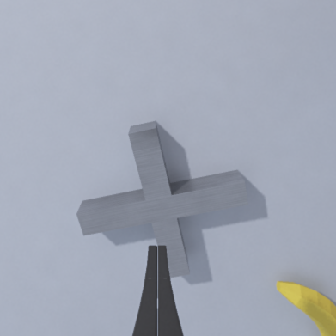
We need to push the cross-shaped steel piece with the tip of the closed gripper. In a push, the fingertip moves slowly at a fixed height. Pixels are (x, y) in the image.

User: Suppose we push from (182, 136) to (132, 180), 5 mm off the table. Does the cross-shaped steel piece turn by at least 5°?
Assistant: Yes
